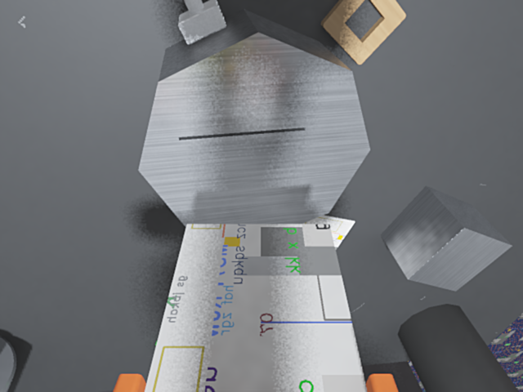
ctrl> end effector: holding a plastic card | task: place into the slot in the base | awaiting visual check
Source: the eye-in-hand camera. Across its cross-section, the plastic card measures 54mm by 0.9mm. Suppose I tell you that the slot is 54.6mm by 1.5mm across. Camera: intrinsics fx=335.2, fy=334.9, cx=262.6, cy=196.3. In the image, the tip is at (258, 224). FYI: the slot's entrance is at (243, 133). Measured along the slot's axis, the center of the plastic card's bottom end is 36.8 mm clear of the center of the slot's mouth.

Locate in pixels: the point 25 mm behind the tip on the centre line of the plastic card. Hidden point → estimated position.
(257, 278)
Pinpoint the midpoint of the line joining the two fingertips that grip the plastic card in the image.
(256, 387)
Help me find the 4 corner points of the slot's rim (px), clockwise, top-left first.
(180, 137), (303, 127), (303, 130), (181, 140)
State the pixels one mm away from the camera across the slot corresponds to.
2.1
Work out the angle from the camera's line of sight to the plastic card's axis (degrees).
44
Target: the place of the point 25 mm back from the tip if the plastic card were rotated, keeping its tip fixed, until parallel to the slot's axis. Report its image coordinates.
(270, 277)
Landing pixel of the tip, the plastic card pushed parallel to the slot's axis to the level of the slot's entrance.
(246, 170)
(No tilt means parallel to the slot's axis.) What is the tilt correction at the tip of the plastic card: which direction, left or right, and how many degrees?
Left, 9°
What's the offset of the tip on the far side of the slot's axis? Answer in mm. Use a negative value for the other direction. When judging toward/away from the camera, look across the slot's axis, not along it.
19.0
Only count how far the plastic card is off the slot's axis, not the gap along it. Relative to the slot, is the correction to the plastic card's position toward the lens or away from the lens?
Toward the lens
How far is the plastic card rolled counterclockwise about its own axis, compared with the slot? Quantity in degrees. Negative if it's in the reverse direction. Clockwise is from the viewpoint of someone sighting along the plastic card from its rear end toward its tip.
0
